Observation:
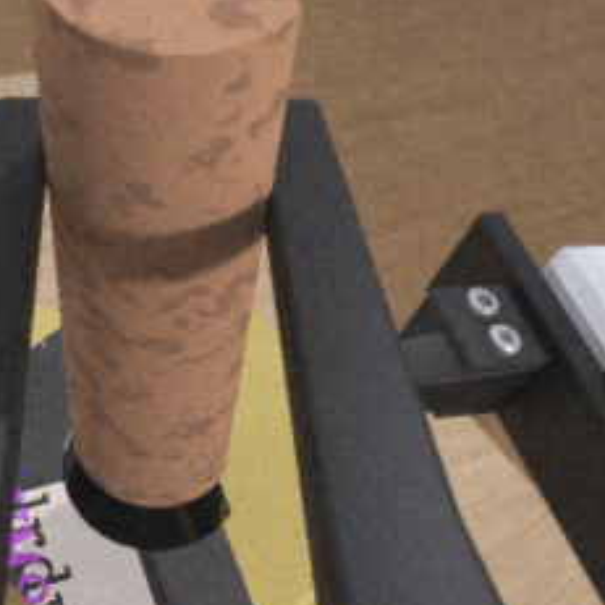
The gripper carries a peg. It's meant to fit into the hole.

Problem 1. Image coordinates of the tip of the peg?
(155, 425)
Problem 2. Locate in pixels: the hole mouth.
(153, 464)
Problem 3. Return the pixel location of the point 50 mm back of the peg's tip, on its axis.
(165, 175)
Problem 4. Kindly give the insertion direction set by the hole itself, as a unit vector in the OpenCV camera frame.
[0.01, 0.64, 0.76]
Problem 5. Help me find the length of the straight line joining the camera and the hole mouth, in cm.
15.5 cm
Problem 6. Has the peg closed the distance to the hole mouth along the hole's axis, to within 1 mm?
no
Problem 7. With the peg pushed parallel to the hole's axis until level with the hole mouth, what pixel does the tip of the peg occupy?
(154, 465)
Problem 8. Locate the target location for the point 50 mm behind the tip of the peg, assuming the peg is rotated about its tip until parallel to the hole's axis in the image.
(167, 120)
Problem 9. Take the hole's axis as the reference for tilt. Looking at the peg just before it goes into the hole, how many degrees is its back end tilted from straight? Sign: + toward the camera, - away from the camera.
+6.5°
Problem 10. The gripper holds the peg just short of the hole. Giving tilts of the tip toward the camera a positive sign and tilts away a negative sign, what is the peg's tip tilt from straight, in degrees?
-6.5°
